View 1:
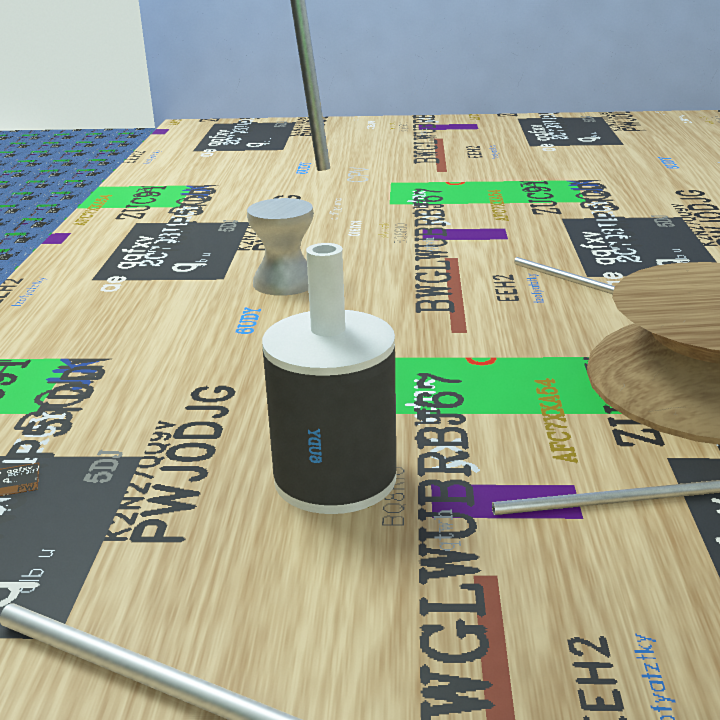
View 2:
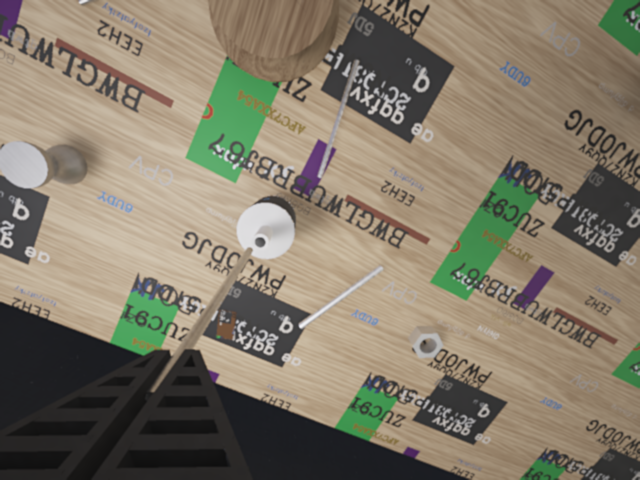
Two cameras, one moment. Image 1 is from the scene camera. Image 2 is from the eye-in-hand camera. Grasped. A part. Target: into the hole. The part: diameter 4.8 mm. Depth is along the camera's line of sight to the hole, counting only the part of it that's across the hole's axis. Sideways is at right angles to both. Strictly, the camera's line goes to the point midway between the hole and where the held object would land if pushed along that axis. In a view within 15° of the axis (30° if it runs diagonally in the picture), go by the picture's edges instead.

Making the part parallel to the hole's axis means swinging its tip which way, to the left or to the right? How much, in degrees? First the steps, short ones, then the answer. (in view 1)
Tip at [323, 168]
50 mm back along its center line: [299, 14]
If it were straight, that would be at [316, 13]
The difference has a component of 16.5 px to the left
At about 3.16 px/mm, that's 16.5 / 3.16 = 5.2 mm
Its rear end leans asin(5.2 / 50) = 6° that way, so its tip points to the right
Final answer: 6 degrees left
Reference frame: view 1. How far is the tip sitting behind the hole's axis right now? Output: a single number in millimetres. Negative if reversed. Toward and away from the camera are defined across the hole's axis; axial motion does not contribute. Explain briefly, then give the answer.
View 1: tip at [323, 168], hole at [324, 249]
View 2: tip at [249, 250], hole at [260, 242]
Let g be the gap along the axis, d the offset away from view 1's camera, and s the offset to the right in view 1
s ≈ 1.1 mm
In view 1 it looks 27.2 mm out along the axis: 0.94 g + 0.35 d = 27.2
In view 2 it looks -3.5 mm across the axis (right is positive): -0.99 d - 0.13 s = -3.5
Solving: g = 27.7 mm, d = 3.4 mm
Final answer: 3.4
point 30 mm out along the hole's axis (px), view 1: [320, 165]
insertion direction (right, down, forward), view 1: [0.03, 0.89, 0.46]
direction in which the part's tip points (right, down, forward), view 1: [0.13, 0.89, 0.43]
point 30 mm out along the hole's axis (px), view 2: [253, 254]
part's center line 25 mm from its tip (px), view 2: [238, 266]
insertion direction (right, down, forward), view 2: [-0.06, -0.26, 0.97]
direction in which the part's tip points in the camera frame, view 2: [0.01, -0.34, 0.94]
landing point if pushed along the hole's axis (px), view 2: [256, 239]
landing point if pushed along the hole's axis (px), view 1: [327, 245]
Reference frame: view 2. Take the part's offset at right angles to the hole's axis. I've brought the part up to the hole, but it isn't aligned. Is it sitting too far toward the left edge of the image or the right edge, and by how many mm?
The left edge, 3.5 mm
